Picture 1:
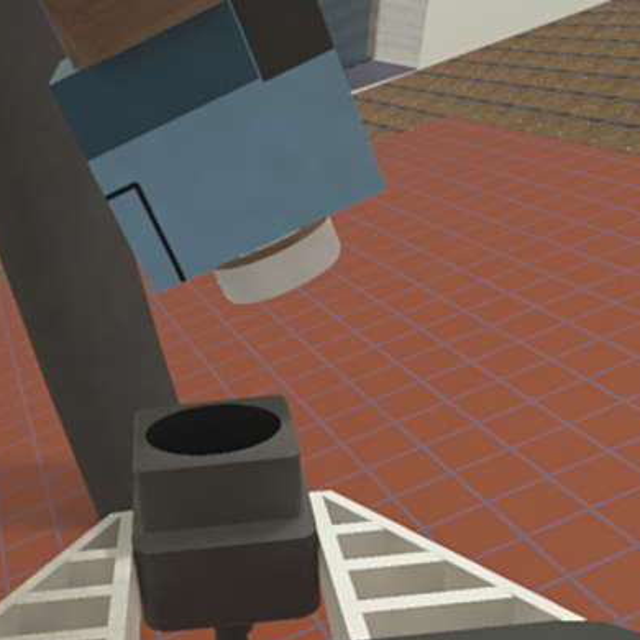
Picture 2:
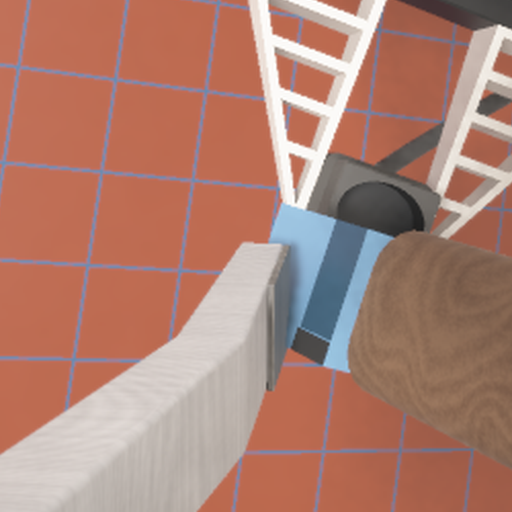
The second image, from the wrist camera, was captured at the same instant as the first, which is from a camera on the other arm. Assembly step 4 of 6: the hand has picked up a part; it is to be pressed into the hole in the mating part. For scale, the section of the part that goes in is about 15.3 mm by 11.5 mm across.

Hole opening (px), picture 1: (213,428)
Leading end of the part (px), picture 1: (284,274)
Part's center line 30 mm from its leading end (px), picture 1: (180,38)
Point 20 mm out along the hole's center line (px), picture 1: (196,268)
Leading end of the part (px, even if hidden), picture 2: (314,275)
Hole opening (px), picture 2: (381,218)
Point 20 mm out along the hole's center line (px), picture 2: (410,224)
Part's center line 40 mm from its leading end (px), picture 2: (459,333)
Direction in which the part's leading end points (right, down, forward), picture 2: [-0.57, -0.03, 0.82]
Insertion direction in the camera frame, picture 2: [-0.29, 0.10, 0.95]
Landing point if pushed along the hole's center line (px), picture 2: (299,267)
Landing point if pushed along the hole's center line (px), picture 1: (290,374)
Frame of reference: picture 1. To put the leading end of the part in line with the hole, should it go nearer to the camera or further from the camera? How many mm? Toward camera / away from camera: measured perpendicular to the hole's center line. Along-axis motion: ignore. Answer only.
Nearer, 13 mm
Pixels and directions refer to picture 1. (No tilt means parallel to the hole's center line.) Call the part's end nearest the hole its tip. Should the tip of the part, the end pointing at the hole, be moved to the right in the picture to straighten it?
No
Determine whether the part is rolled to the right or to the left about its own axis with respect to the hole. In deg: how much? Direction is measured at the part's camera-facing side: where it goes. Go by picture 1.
Right, 1.0°
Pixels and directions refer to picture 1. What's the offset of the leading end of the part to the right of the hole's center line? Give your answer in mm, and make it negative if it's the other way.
10
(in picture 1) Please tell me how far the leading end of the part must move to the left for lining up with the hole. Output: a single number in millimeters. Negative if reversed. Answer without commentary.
10
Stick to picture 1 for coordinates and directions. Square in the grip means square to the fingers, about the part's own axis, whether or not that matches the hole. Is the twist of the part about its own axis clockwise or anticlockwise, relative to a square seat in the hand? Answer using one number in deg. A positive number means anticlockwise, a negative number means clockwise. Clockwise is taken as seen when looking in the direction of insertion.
-19.5
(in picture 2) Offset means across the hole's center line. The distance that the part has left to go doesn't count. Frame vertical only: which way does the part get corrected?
Toward the top
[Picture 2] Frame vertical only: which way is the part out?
Toward the bottom
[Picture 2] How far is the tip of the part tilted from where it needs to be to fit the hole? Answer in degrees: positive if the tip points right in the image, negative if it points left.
-18.0°
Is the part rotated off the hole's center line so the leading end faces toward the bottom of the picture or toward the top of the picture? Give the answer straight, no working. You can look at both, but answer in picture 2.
Up
